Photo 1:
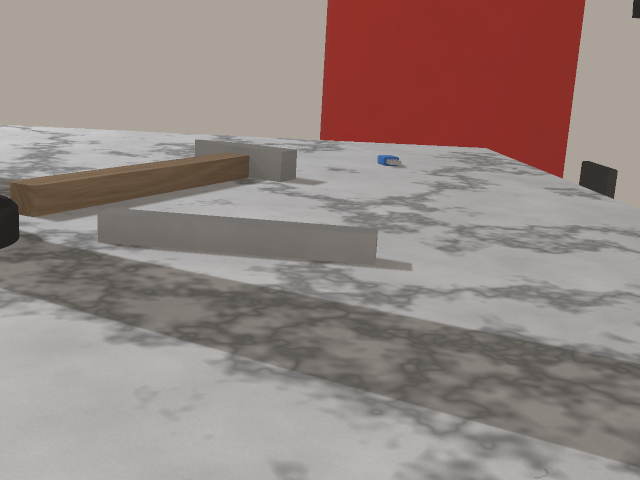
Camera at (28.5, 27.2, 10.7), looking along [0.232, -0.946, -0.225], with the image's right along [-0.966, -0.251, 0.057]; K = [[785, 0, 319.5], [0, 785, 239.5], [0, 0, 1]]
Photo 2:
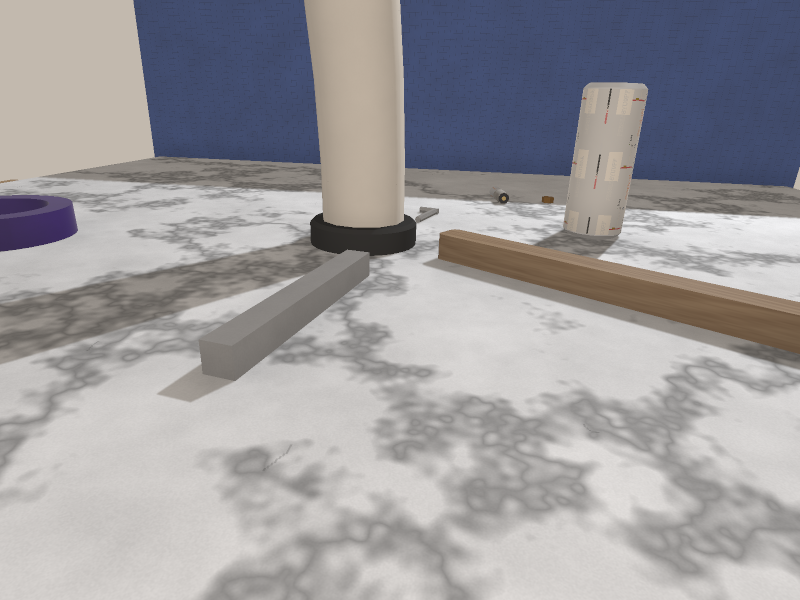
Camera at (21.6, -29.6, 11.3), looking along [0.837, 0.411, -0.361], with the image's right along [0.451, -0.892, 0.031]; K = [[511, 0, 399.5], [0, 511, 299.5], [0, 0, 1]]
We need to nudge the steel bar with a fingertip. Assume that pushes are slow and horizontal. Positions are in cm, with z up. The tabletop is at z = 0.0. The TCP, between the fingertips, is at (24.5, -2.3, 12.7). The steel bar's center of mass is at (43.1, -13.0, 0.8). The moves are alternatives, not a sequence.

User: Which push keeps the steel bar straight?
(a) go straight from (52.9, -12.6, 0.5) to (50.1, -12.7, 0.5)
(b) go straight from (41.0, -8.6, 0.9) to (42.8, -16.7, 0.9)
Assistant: (a)

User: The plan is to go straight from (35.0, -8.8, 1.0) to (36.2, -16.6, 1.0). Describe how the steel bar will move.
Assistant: It slides, and turns counterclockwise by about 20° (seen from above).
